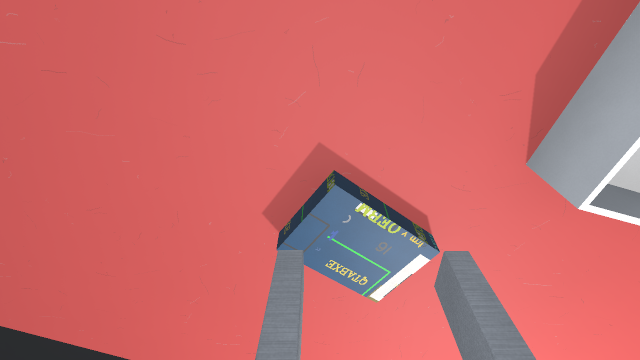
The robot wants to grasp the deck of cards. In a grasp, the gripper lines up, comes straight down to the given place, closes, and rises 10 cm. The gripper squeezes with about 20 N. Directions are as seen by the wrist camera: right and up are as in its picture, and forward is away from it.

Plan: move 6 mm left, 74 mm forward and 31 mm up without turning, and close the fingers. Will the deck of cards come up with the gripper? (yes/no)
no
